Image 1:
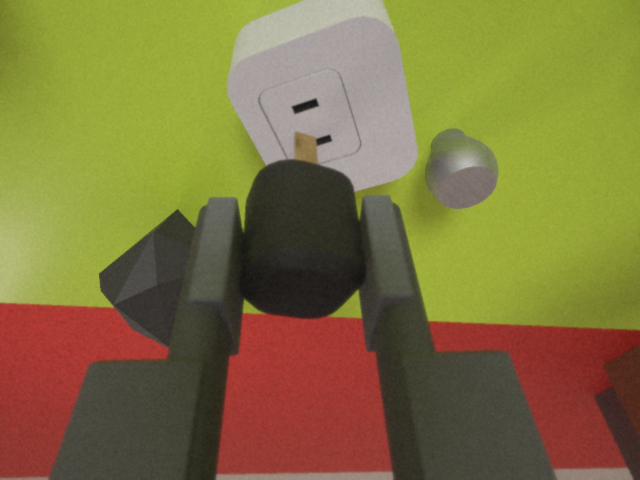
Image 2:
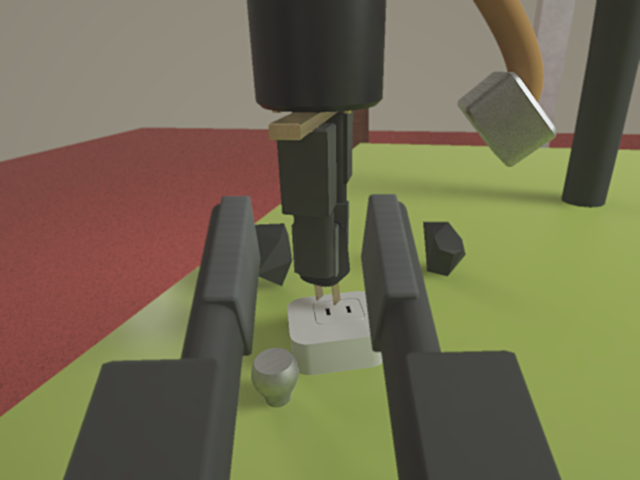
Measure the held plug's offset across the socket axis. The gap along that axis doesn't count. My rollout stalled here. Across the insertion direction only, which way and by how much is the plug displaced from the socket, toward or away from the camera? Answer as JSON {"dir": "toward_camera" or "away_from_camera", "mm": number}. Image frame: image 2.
{"dir": "away_from_camera", "mm": 6.2}
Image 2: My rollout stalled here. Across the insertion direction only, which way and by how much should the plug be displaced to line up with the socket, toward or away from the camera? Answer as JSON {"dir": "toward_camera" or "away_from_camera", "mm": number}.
{"dir": "toward_camera", "mm": 6.2}
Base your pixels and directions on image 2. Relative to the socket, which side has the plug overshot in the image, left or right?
Left
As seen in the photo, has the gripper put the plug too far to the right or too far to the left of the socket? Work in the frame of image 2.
It has put it too far to the left.
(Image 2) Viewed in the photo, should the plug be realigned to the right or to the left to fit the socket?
Right
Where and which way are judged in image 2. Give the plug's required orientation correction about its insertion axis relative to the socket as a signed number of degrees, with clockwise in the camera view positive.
-41°
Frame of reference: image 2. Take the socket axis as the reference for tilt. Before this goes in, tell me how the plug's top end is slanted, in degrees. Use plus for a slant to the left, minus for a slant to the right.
+3°
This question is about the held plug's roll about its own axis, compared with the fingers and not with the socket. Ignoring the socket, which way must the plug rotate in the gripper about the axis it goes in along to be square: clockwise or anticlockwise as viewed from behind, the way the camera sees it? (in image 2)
anticlockwise
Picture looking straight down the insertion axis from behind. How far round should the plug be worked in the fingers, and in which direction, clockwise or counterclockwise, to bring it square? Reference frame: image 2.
21° counterclockwise
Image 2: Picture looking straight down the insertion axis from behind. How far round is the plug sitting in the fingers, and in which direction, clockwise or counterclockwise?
21° clockwise
